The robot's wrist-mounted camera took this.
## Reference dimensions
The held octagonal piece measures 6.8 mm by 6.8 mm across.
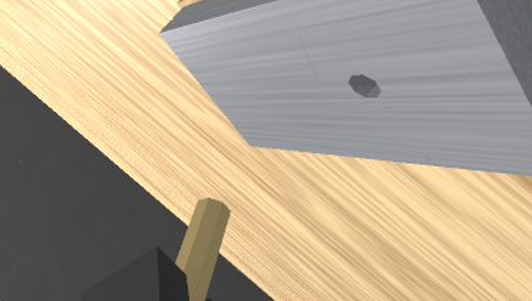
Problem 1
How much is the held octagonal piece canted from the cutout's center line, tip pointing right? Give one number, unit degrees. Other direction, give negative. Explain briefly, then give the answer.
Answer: Tip at x=213, y=209
10 mm back along its center line: x=199, y=251
If it were straight, that would be at x=183, y=249
The difference has a component of 14.9 px right
At about 5.38 px/mm, that's 14.9 / 5.38 = 2.8 mm
Its back end leans asin(2.8 / 10) = 16° that way, so its tip points left
Answer: -16
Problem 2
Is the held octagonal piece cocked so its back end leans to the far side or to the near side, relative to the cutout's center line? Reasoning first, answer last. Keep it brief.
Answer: If it were straight, the held octagonal piece would be seen about 75° from end-on
It's seen about 54° from end-on
Its back end leans 75 - 54 = 21° to the near side, so its tip points to the far side
Answer: Near side
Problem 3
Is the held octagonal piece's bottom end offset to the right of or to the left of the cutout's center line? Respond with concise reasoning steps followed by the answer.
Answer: Tip at x=213, y=209, cutout at x=364, y=86
Gap along the axis ≈ 44.8 mm
Pushed straight in, it lands at x=326, y=59
Its miss has a component of 46.4 px left
Scale that way ≈ 4.57 px/mm
Offset = 46.4 / 4.57 = 10.2 mm
Answer: Left
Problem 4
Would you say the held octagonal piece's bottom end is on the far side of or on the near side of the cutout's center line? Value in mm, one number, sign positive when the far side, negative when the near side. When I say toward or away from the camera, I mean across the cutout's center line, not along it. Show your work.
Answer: Tip at x=213, y=209, cutout at x=364, y=86
Gap along the axis ≈ 44.8 mm
Pushed straight in, it lands at x=326, y=59
Its miss has a component of 3.6 px to the near side
Scale that way ≈ 2.68 px/mm
Offset = 3.6 / 2.68 = 1.3 mm
Answer: -1.3
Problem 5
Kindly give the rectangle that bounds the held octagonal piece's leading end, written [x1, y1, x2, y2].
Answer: [196, 198, 230, 221]
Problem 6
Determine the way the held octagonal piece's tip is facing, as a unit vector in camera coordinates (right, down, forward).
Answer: [0.35, -0.64, 0.68]
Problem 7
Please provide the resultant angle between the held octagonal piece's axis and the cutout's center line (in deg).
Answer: 27°
